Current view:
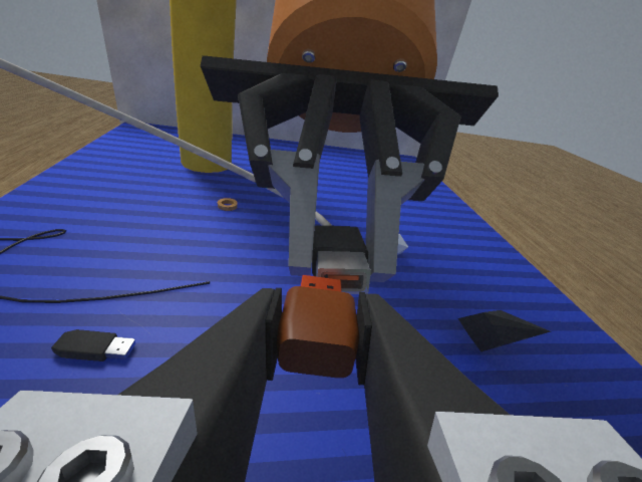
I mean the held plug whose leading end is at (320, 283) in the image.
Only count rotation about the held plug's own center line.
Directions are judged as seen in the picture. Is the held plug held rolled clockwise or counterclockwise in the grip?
clockwise

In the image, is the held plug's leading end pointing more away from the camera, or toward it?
away
